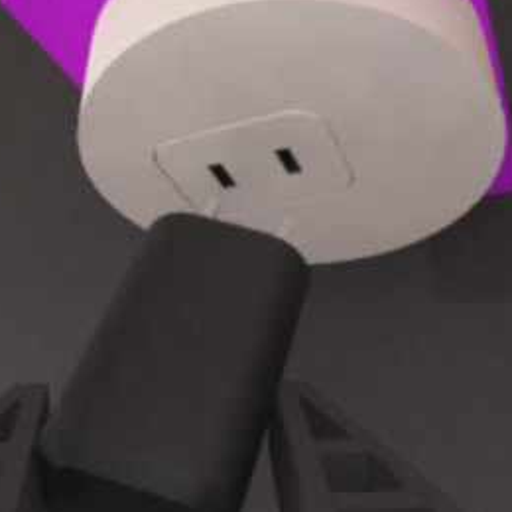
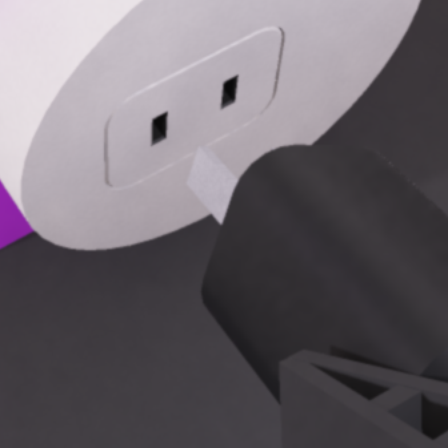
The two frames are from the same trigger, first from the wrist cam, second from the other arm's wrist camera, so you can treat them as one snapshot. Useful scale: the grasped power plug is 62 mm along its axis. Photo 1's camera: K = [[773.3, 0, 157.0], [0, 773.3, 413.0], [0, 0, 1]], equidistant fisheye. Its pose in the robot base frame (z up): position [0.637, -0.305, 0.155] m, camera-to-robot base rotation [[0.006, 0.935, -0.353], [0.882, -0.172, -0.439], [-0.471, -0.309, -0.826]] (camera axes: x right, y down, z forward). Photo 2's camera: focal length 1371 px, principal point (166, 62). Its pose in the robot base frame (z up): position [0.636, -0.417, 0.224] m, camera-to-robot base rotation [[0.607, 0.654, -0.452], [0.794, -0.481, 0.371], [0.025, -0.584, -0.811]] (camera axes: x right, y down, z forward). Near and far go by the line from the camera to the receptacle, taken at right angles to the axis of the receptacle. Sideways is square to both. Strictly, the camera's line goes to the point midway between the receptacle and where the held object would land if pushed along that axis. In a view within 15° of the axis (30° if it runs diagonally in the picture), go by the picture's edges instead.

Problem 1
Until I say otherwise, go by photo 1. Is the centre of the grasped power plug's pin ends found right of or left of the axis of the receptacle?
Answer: Left
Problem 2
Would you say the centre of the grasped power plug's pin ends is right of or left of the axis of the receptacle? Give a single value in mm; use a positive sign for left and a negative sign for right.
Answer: 1
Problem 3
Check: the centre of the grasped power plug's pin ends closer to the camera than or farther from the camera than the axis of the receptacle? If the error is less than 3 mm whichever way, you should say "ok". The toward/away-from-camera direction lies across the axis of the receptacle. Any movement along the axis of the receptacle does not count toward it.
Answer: ok
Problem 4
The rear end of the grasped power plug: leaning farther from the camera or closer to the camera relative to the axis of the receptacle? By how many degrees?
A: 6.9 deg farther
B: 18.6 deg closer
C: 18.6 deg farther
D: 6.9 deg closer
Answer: B
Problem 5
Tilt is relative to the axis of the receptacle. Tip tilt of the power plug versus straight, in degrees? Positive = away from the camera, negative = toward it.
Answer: +18.6°
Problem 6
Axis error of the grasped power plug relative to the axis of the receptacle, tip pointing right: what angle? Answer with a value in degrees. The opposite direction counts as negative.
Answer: 13.0
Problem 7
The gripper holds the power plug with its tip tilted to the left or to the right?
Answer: The tip is tilted to the right.
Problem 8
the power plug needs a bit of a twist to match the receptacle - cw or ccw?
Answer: ccw
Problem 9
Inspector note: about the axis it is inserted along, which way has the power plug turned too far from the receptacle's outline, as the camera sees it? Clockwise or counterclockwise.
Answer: clockwise
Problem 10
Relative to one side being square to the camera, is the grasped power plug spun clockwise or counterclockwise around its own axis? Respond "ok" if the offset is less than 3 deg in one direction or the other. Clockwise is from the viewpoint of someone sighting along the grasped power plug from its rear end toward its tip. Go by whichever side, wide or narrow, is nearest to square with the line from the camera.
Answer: Counterclockwise
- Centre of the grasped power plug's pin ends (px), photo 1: (249, 220)
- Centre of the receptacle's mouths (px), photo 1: (255, 168)
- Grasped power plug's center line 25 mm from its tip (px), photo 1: (209, 321)
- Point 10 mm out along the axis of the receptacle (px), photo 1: (254, 215)
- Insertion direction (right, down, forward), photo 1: [0.07, -0.95, 0.32]
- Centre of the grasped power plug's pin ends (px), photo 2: (232, 164)
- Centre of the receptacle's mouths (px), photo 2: (194, 110)
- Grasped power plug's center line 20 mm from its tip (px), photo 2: (301, 240)
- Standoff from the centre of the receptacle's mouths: 11 mm
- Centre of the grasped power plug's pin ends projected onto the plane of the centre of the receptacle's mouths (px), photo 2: (190, 110)
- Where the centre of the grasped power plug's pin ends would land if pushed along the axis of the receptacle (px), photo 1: (250, 168)
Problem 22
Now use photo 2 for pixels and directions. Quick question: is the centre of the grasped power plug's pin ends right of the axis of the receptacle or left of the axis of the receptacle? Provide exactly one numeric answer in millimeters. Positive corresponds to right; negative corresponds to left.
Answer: 0
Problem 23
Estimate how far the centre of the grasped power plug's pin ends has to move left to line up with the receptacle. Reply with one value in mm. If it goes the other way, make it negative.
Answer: 0
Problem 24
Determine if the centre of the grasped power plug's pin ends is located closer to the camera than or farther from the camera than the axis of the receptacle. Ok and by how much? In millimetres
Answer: 1 mm closer
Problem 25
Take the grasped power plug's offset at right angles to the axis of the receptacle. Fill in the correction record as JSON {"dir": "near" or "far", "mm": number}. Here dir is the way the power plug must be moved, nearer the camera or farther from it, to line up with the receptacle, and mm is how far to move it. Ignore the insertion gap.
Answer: {"dir": "far", "mm": 1}
